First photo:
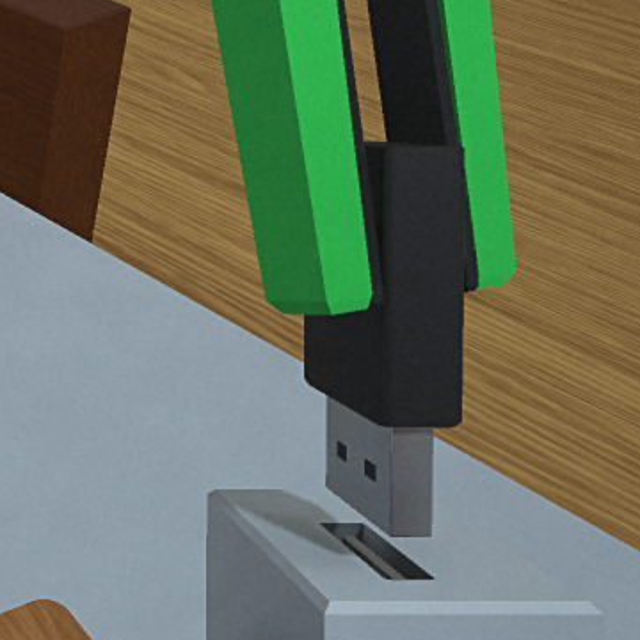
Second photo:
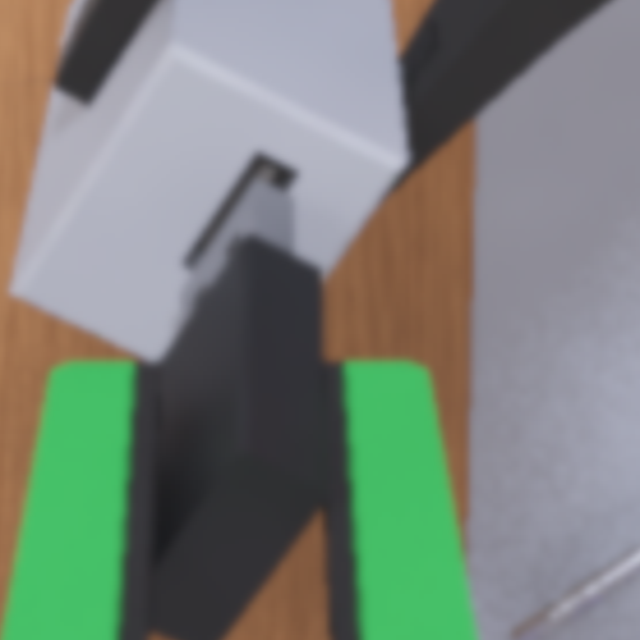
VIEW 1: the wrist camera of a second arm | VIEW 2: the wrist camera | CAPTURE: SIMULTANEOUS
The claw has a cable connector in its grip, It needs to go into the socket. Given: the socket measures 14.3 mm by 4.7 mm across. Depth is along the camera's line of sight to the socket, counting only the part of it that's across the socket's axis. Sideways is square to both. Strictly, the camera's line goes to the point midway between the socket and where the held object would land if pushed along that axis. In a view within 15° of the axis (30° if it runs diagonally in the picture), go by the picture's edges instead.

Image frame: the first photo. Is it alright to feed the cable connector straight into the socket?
Yes. It's lined up and straight, so guide it straight in.
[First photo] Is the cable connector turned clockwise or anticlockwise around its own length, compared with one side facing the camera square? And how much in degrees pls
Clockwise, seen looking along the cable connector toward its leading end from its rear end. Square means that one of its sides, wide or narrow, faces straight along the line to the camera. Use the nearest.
Anticlockwise, 26°
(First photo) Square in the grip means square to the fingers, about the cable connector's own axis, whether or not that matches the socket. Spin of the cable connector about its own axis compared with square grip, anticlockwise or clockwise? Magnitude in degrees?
Clockwise, 30°
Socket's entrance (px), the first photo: (373, 549)
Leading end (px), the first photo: (375, 511)
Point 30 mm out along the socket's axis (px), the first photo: (376, 243)
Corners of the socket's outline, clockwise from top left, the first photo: (318, 522), (363, 522), (437, 580), (385, 580)
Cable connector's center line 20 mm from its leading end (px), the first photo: (378, 307)
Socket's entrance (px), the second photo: (239, 219)
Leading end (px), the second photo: (237, 243)
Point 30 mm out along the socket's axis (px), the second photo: (231, 459)
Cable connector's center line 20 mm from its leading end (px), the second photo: (231, 400)
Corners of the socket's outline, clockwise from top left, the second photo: (256, 149), (302, 171), (223, 287), (178, 265)
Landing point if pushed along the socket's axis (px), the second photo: (238, 218)
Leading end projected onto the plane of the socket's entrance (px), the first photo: (375, 549)
